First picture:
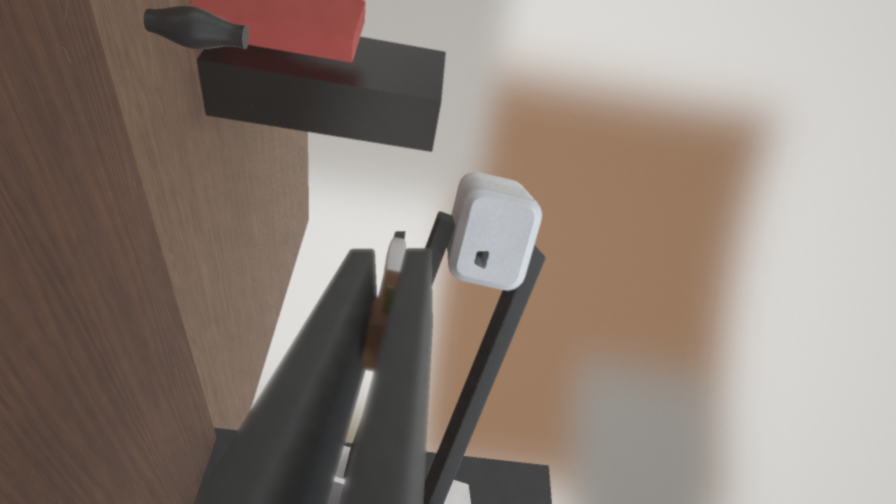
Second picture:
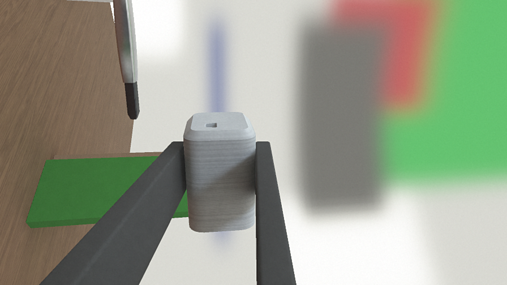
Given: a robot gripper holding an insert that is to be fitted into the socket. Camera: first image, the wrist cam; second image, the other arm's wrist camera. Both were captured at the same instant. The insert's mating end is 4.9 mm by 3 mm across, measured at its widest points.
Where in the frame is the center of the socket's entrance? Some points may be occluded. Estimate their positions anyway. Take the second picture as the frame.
(210, 125)
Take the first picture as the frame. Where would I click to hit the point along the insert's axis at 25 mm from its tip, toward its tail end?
(394, 263)
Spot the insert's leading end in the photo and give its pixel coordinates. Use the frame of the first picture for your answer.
(399, 236)
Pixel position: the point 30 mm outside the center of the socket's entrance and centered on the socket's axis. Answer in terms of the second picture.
(207, 26)
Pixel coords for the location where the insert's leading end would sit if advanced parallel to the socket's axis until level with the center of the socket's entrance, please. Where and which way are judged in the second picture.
(134, 125)
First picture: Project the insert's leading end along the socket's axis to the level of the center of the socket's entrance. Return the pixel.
(399, 234)
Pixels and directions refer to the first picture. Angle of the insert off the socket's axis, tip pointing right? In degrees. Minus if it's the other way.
-1
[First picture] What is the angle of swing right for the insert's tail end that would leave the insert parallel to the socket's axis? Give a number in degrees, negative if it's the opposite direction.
-1
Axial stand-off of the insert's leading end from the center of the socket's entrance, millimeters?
2.3 mm
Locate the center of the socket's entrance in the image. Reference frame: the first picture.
(481, 258)
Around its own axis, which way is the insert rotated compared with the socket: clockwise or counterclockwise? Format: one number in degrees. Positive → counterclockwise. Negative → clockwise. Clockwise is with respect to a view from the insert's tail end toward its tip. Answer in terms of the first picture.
1
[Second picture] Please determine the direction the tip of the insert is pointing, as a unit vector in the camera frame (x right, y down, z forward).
[-0.03, 0.95, 0.32]
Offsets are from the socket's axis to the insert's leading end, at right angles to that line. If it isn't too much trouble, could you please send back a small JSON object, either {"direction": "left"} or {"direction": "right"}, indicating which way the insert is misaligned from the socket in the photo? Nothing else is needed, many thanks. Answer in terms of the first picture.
{"direction": "left"}
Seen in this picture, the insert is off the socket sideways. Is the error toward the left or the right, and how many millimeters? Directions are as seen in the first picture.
Toward the left, 22.9 mm
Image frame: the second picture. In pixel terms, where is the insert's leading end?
(134, 118)
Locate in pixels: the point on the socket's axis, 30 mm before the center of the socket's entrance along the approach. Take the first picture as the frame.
(490, 295)
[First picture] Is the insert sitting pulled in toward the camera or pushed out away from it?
Pulled in toward the camera, 7.8 mm.
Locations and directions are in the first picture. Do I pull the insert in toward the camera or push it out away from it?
Push it out away from the camera, 7.8 mm.
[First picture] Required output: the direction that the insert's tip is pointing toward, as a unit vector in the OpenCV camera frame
[-0.04, -0.28, 0.96]
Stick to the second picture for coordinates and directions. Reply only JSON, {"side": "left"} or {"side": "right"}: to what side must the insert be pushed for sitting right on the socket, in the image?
{"side": "right"}
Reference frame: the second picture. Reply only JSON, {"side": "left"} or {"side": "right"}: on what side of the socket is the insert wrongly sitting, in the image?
{"side": "left"}
